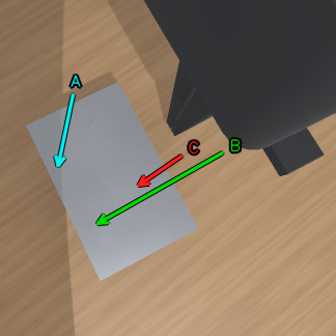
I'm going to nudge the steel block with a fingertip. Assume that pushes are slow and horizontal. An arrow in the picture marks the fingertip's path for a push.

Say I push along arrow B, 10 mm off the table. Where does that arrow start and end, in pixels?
From [222, 153] to [98, 223]

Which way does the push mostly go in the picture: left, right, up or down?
left

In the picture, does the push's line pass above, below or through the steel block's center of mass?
Below it

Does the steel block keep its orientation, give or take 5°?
No.
